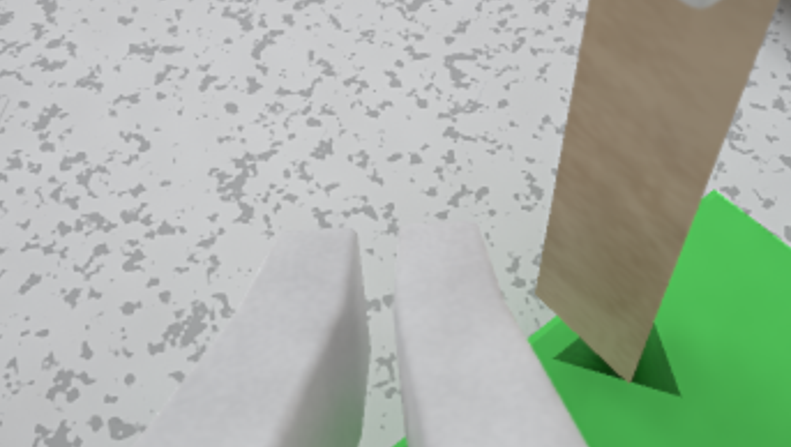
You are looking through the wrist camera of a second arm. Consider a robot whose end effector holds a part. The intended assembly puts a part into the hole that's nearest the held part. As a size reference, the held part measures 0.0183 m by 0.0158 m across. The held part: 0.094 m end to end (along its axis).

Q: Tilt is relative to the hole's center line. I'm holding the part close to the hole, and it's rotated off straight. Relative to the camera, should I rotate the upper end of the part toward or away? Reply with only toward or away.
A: toward

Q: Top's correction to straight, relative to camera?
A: 3° toward the camera.

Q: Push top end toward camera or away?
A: toward

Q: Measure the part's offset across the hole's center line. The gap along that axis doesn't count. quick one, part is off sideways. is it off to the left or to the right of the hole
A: to the left

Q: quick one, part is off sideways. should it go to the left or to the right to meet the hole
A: to the right

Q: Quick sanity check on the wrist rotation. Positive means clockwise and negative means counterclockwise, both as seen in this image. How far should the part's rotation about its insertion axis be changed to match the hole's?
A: -31°
